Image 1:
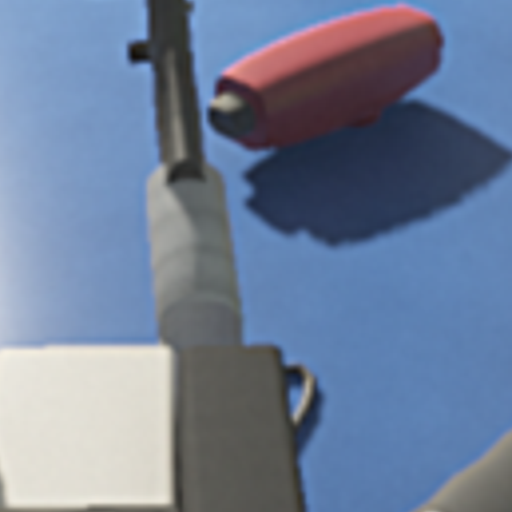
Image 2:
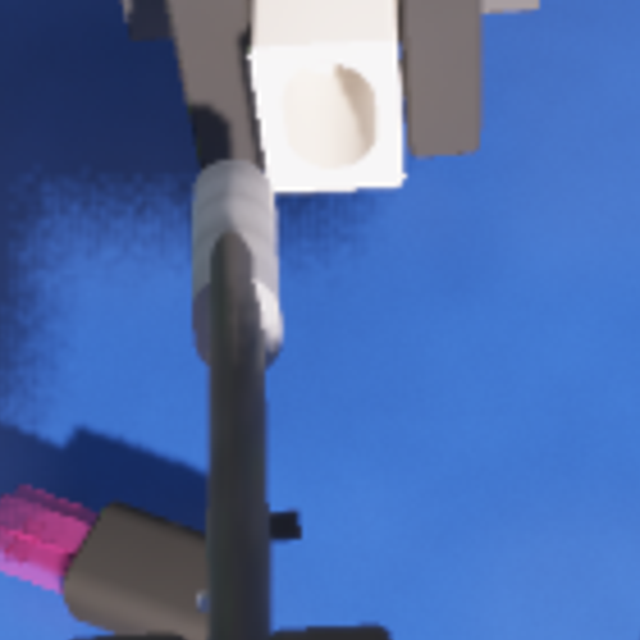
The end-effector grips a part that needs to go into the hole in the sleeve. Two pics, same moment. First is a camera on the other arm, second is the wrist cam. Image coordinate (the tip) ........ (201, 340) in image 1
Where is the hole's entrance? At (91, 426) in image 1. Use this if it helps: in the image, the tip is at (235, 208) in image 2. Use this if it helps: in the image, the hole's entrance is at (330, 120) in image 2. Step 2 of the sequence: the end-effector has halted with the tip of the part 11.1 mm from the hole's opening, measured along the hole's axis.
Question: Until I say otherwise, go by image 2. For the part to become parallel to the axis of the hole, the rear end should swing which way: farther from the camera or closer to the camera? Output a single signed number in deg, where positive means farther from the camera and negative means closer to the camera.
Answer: 8
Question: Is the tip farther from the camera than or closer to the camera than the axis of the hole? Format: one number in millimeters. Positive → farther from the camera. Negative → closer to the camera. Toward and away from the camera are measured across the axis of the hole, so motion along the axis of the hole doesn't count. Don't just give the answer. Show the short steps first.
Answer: Image 2: tip at (235, 208), hole at (330, 120)
Image 1: tip at (201, 340), hole at (91, 426)
Let g be the gap along the axis, d the offset away from image 2's camera, and s the offset to the right in image 2
s ≈ -9.2 mm
In image 2 it looks 8.1 mm out along the axis: 0.63 g + 0.77 d + 0.04 s = 8.1
In image 1 it looks 8.2 mm out along the axis: 0.71 g - 0.68 d - 0.16 s = 8.2
Solving: g = 11.2 mm, d = 1.8 mm
Final answer: 1.8
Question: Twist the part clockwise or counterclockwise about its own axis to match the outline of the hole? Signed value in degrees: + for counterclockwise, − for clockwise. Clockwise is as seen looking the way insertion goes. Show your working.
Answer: Across its tip, its midline runs from (197, 209) to (273, 207)
Matched to the hole, that would run from (197, 212) to (273, 205)
So it's rolled about 4° clockwise
Final answer: 4
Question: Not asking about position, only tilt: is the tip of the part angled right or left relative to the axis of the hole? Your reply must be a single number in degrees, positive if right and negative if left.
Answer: -2
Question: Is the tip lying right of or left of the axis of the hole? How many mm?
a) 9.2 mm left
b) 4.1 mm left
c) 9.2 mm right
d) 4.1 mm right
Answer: a
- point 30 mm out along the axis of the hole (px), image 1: (103, 213)
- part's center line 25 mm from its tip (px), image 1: (182, 155)
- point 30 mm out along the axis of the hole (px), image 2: (331, 346)
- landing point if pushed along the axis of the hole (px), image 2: (238, 130)
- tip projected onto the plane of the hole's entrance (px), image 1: (205, 429)
